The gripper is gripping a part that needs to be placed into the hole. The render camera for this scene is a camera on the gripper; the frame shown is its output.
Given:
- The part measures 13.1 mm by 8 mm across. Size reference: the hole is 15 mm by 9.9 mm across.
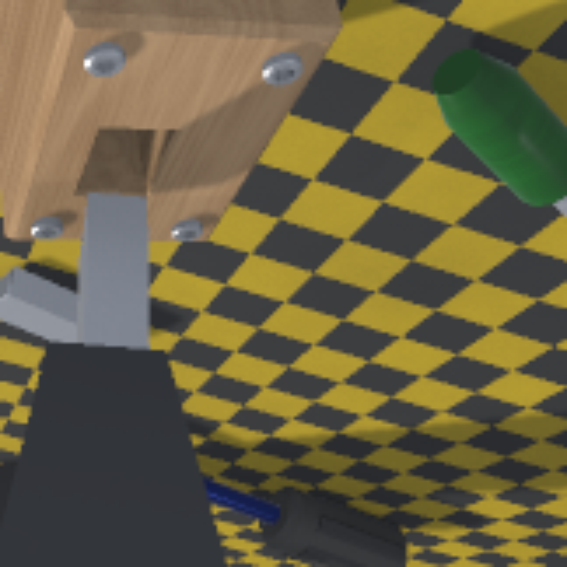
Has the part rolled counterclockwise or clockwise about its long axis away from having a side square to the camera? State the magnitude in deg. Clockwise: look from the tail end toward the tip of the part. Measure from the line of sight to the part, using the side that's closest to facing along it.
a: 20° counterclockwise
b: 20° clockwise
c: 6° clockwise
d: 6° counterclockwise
c
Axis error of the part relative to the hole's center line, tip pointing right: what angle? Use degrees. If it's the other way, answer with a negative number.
6
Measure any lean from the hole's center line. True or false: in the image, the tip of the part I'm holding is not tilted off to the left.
True
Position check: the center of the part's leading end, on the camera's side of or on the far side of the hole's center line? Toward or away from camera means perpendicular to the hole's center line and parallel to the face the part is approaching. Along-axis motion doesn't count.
Far side
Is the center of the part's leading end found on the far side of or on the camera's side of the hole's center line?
Far side
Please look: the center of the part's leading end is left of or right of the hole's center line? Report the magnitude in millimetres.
3 mm left
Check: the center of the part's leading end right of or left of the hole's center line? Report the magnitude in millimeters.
3 mm left
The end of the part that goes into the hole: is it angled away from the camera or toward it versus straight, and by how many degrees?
Away from the camera, 15°
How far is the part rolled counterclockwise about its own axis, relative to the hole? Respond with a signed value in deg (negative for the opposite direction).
6
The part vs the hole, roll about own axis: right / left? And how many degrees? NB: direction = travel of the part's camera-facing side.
6° left
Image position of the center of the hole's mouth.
(125, 165)
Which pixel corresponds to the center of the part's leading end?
(112, 226)
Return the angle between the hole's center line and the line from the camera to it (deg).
57
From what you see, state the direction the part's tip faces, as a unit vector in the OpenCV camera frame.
[0.04, -0.81, 0.59]
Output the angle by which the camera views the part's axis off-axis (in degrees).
46
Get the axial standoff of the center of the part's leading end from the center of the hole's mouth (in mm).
4
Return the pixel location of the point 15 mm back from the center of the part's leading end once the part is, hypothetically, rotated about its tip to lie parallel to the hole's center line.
(124, 323)
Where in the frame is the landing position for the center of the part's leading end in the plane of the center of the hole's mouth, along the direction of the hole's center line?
(108, 201)
